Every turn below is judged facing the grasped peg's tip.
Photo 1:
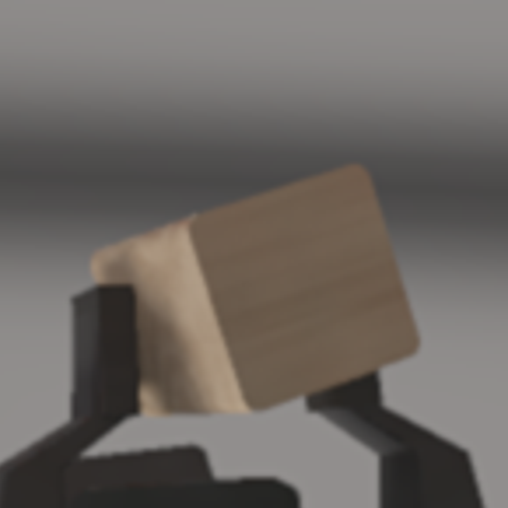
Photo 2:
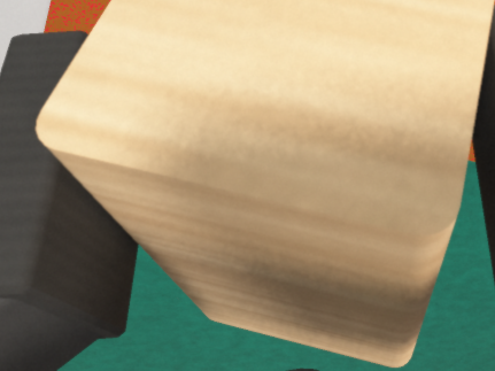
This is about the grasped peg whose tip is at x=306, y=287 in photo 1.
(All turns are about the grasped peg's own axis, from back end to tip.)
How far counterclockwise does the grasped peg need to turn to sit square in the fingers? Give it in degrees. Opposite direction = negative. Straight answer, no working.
-17
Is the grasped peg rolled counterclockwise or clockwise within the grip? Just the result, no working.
Counterclockwise
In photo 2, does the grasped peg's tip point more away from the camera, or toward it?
Away
